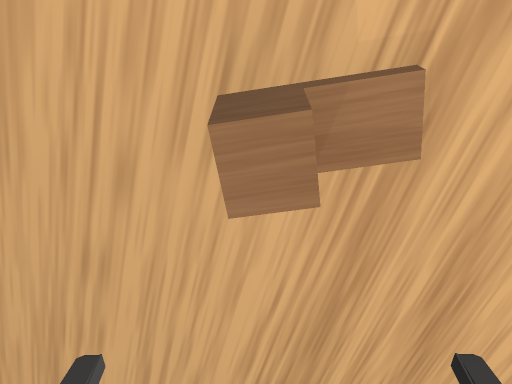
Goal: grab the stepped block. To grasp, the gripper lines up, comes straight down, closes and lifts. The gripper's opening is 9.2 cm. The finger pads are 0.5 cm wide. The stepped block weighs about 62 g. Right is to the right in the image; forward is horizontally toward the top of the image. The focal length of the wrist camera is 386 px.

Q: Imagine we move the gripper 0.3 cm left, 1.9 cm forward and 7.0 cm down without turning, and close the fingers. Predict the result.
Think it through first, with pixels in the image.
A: Open fingertips: (147, 176) and (378, 174)
Their height above the table: 4.8 cm
Way in: clear.
Between the pads: nothing. They close 0.5 cm short of it.
Answer: The fingers miss it, and close on air.

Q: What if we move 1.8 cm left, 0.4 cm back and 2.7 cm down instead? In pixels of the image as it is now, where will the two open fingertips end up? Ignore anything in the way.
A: (81, 297) and (358, 295)

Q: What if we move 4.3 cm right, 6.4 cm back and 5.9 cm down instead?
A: (262, 342) and (456, 342)
